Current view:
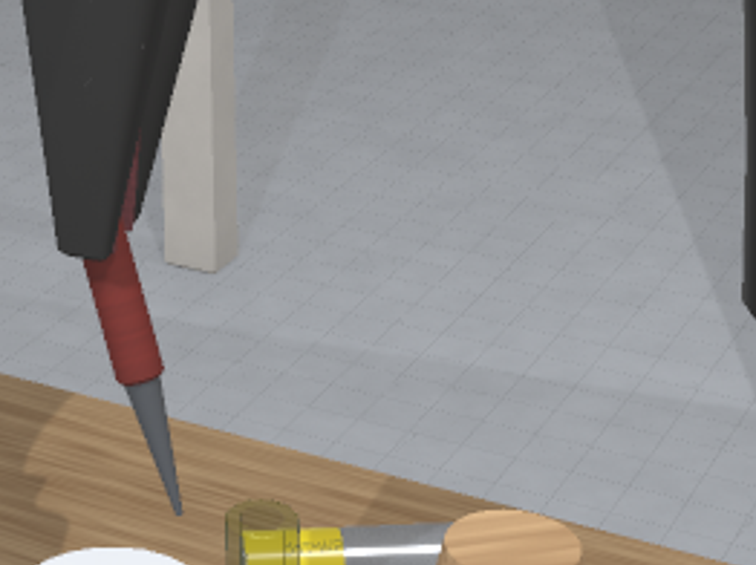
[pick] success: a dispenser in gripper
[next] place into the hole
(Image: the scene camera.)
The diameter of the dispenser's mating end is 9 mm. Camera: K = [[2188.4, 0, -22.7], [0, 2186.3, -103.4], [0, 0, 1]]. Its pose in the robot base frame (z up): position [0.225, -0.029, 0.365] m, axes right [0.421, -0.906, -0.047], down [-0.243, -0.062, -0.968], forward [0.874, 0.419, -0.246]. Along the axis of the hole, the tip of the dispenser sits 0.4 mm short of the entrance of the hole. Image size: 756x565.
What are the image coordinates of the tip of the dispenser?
(179, 514)
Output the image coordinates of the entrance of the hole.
(262, 517)
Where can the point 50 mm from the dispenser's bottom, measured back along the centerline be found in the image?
(122, 309)
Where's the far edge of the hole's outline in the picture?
(261, 505)
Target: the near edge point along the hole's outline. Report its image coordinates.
(262, 529)
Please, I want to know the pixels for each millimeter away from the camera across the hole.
2.2
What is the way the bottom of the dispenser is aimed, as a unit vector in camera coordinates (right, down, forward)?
[0.27, 0.96, 0.01]
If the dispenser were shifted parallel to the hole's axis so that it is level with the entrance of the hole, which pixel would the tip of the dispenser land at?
(179, 516)
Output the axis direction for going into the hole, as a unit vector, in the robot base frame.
[0.00, 0.00, -1.00]
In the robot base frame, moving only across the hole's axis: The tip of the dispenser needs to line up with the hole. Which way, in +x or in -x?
+x
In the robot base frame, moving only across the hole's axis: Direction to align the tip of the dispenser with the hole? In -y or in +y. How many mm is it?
-y, 18.1 mm
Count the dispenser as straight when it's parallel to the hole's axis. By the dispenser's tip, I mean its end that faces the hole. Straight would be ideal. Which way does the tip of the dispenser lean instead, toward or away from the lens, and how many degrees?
Toward the lens, 12°
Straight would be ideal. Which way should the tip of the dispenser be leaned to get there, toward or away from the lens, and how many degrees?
Away from the lens, 12°
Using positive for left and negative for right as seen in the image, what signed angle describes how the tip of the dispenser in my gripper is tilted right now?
-14°
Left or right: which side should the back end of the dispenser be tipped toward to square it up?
Right
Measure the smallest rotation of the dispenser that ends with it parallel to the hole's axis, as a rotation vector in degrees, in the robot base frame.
[17, -6, 0]
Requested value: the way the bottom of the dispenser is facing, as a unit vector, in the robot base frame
[-0.11, -0.30, -0.95]
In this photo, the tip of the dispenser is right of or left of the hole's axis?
Left
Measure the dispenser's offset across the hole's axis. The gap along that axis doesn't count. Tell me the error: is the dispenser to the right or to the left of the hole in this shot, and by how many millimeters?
To the left, 19.2 millimeters
